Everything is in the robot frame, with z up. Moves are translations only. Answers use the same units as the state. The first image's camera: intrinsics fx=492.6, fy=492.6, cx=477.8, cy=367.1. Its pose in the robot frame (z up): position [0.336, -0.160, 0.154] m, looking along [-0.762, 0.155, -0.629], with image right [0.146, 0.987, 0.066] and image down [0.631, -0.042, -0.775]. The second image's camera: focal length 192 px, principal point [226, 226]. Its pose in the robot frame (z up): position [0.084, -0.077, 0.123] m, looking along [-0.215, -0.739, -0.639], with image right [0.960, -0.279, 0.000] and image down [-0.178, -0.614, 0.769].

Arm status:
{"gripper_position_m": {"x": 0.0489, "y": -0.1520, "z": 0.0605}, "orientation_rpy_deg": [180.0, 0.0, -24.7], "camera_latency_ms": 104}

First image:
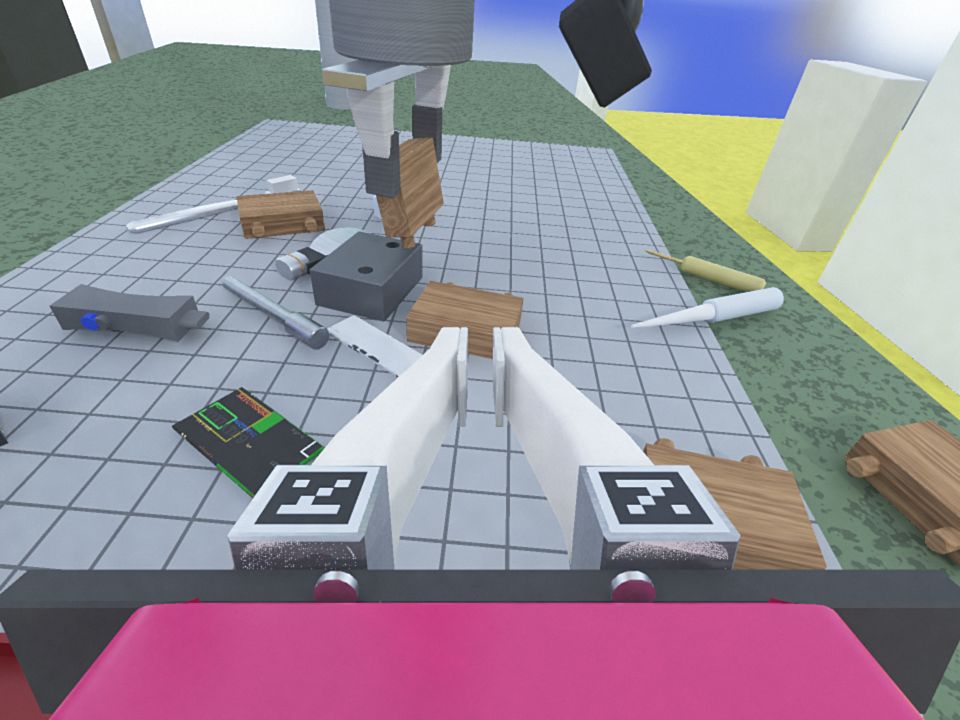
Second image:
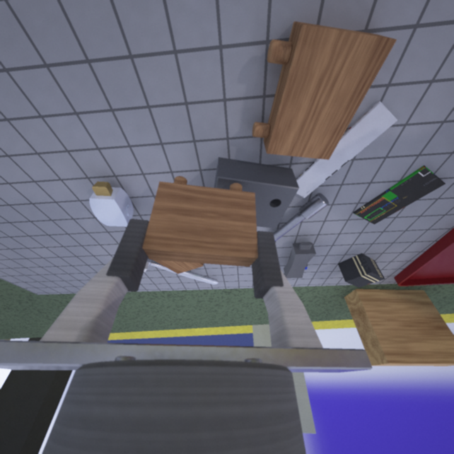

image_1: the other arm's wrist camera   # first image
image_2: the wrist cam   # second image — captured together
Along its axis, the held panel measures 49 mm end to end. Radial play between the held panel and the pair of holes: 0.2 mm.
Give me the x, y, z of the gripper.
{"x": 0.0489, "y": -0.1520, "z": 0.0605}
